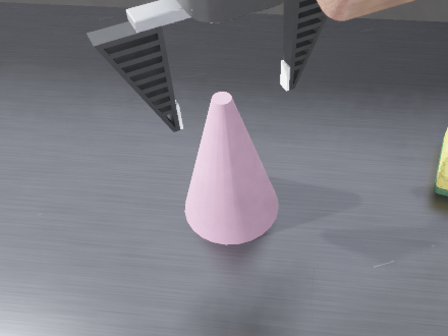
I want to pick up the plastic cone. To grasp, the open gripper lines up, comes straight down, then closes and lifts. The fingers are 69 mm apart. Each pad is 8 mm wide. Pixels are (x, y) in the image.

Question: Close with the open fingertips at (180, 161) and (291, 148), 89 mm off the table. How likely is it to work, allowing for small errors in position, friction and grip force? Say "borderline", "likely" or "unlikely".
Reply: unlikely
